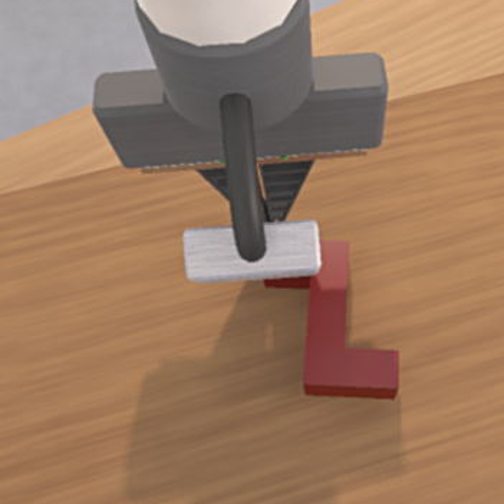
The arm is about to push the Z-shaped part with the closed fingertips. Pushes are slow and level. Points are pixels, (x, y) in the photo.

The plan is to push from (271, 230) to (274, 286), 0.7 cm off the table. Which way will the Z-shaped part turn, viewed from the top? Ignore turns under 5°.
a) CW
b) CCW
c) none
b
